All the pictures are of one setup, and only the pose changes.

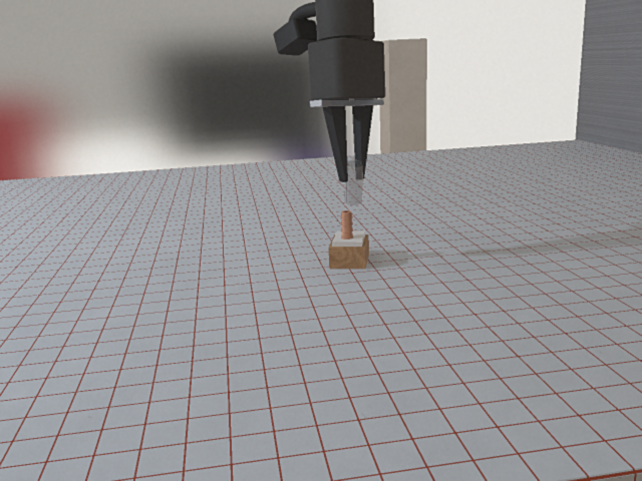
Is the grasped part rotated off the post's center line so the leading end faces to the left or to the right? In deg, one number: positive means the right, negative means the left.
-2

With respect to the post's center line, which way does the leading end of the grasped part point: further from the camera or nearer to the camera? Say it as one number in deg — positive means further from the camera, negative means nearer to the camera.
16
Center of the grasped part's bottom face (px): (353, 201)
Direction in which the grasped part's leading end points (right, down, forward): [0.03, 0.84, 0.54]

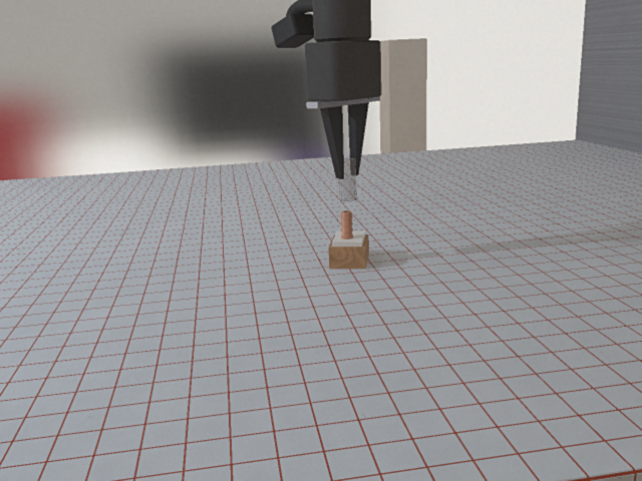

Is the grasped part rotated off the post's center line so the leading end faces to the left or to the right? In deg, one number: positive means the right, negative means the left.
1

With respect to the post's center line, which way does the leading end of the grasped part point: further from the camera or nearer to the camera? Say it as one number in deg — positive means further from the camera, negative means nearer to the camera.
-5
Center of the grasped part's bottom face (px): (348, 199)
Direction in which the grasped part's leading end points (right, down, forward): [0.06, 0.98, 0.21]

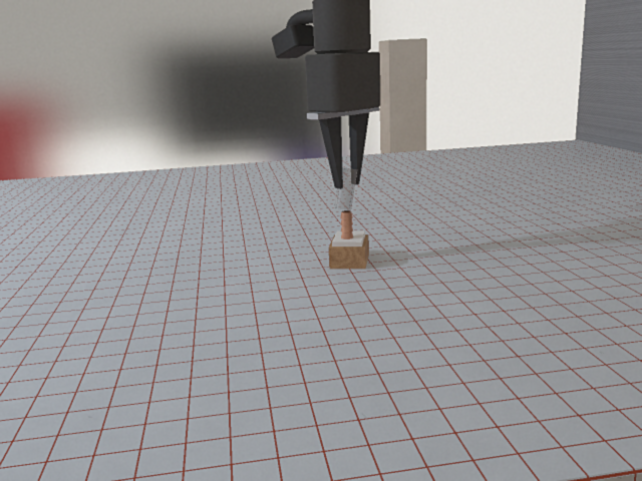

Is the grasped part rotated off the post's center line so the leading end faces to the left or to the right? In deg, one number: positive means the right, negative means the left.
-11

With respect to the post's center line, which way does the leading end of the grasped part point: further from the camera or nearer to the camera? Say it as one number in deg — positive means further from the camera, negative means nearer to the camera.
-13
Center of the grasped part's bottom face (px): (342, 209)
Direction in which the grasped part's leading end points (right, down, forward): [-0.15, 0.99, 0.07]

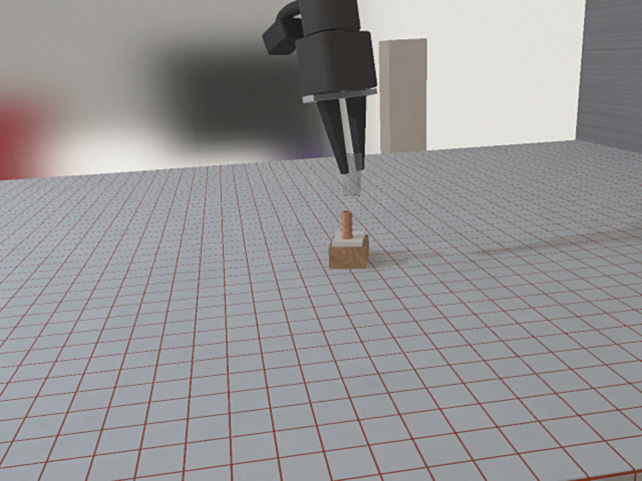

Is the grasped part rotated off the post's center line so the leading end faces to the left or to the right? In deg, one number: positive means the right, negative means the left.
-3

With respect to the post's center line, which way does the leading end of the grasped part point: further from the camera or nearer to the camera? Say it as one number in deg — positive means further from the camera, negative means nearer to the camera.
-7
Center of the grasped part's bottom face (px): (351, 195)
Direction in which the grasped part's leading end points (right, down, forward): [-0.01, 0.99, 0.17]

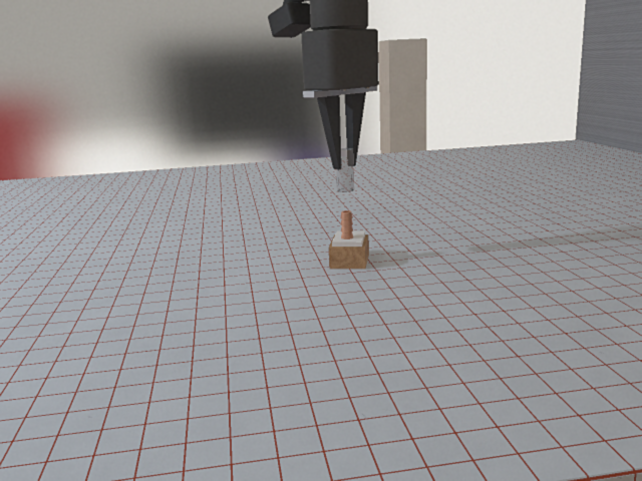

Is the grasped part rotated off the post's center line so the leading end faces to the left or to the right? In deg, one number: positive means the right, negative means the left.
0

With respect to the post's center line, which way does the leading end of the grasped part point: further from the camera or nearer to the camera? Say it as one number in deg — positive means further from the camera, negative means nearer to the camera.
0
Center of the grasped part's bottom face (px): (345, 190)
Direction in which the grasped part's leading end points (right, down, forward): [0.05, 0.96, 0.29]
